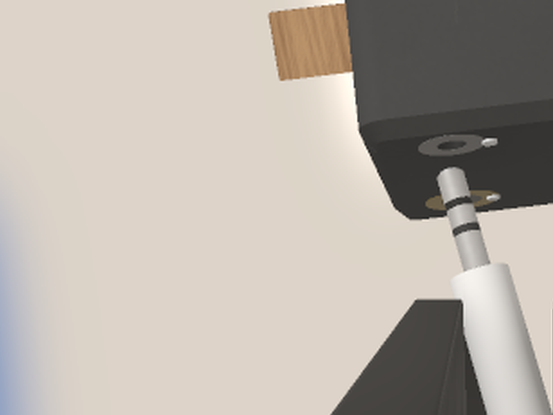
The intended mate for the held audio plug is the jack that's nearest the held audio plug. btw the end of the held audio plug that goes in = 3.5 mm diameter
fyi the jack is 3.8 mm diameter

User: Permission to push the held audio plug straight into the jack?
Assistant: Not yet. Tilt the held audio plug's rear end 9 deg to the left and 4 deg further from the camera, pivoting on its tip. Shift the held audio plug 1 mm to the right and 3 mm nearer to the camera. Then slide it straight in.
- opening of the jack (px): (451,145)
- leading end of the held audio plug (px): (449,171)
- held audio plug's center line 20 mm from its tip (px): (492,319)
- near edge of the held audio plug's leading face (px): (448,168)
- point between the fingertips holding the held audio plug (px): (508,355)
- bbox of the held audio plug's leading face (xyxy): [439, 167, 458, 175]
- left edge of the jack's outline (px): (436,146)
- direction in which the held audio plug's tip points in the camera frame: [-0.27, -0.94, 0.20]
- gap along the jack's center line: 2 mm
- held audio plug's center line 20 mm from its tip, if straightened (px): (467,326)
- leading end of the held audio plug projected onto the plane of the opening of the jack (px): (447,153)
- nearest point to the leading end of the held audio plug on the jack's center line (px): (453,163)
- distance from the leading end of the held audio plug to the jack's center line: 4 mm
